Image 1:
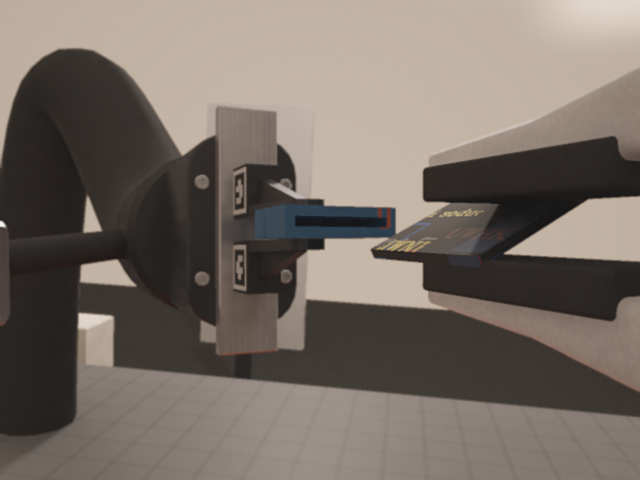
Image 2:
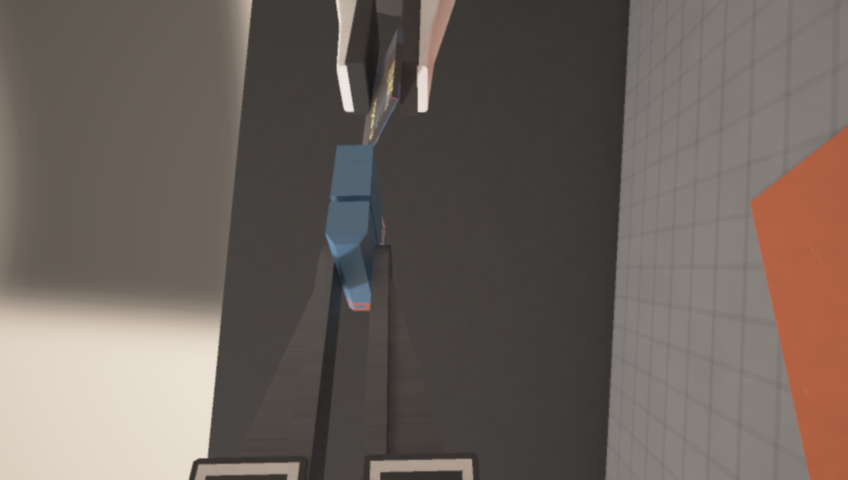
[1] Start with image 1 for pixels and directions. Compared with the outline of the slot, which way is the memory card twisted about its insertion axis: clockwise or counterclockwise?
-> It's twisted counterclockwise.
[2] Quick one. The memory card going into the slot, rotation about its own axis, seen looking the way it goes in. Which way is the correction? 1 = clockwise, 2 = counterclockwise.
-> 1
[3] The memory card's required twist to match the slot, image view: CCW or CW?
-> CW
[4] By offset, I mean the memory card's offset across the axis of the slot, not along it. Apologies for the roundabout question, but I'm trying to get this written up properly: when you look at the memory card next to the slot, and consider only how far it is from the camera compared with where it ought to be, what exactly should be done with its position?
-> Move it closer to the camera
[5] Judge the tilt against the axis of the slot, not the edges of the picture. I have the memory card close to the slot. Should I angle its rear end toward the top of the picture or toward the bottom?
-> Top
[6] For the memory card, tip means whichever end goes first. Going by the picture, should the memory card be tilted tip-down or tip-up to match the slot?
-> tip-down
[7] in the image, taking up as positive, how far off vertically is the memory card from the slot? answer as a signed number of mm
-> -2.3 mm
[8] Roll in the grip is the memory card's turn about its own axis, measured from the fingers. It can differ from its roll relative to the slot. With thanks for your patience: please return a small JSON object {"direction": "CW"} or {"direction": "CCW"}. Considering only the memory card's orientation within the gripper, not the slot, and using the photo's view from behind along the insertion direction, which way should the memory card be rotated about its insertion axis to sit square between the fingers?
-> {"direction": "CW"}
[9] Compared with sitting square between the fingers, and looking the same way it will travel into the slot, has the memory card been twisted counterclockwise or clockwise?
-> counterclockwise
